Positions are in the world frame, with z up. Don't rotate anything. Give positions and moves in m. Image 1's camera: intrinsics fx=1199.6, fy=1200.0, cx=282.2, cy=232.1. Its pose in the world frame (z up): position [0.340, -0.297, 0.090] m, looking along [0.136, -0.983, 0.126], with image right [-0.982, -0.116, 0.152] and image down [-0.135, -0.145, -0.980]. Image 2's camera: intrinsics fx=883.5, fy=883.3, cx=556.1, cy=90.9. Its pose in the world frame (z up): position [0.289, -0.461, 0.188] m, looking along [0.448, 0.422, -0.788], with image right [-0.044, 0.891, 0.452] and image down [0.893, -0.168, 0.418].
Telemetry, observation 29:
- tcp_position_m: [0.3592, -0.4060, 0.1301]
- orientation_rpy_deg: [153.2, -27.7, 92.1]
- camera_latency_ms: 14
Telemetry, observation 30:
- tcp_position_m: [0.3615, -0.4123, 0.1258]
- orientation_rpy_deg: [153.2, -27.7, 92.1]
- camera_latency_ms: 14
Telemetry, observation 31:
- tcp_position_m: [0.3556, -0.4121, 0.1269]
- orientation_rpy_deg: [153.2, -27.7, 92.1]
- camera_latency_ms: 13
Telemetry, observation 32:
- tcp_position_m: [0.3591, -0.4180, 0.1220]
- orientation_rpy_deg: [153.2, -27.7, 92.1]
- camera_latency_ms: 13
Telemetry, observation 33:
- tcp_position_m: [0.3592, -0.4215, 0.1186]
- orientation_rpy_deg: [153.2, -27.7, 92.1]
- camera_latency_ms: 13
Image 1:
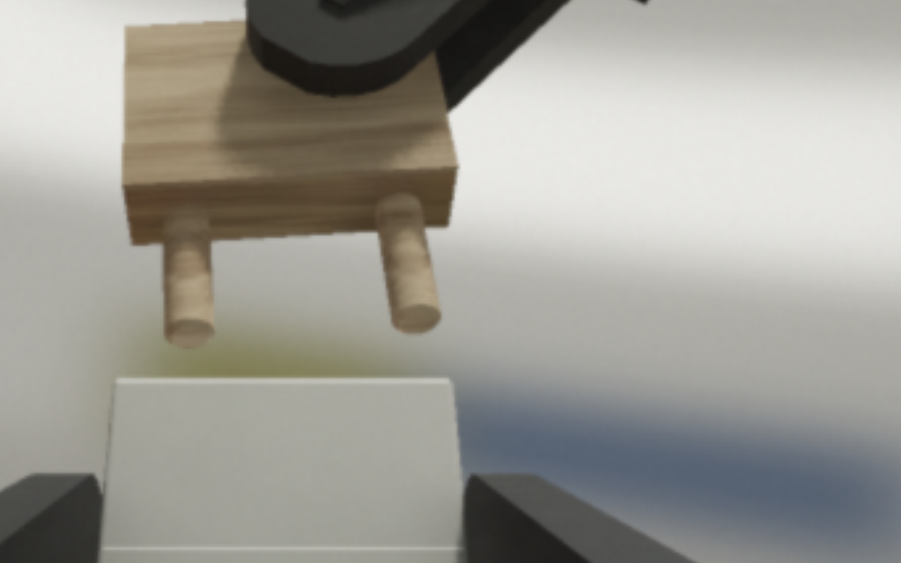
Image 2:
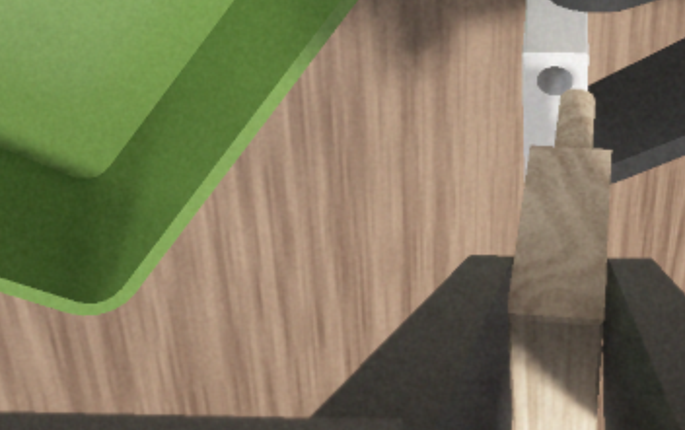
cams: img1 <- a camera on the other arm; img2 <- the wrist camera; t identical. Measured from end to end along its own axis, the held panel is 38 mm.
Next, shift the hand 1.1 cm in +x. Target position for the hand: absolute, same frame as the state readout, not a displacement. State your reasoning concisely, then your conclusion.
Now at [0.3592, -0.4215, 0.1186]
Move by [0.0110, 0.0000, 0.0000]
x: 0.3592 + 0.0110 = 0.3702
y: -0.4215 + 0.0000 = -0.4215
z: 0.1186 + 0.0000 = 0.1186
Final answer: [0.3702, -0.4215, 0.1186]
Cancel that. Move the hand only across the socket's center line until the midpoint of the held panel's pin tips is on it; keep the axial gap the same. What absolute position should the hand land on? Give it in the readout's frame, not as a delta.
[0.3612, -0.4240, 0.1169]
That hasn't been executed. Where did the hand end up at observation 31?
[0.3556, -0.4121, 0.1269]
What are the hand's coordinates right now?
[0.3592, -0.4215, 0.1186]
